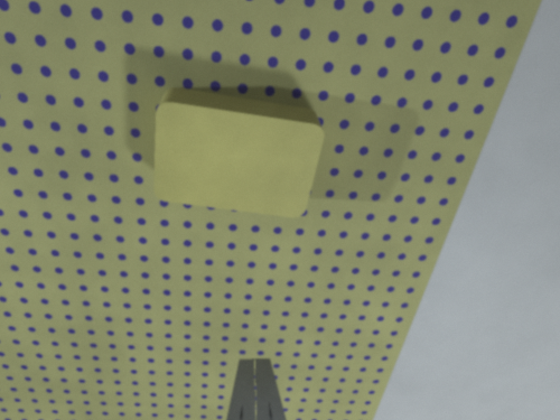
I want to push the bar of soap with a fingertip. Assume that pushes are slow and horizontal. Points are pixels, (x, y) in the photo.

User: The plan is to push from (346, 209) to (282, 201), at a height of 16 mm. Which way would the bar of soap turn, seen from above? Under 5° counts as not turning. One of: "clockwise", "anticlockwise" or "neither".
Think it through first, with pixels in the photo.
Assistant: In the photo, it goes mostly left.
The center of mass is at (236, 155).
The push's line passes below the center of mass.
Pushing left, below the center of mass, turns it clockwise.
Answer: clockwise
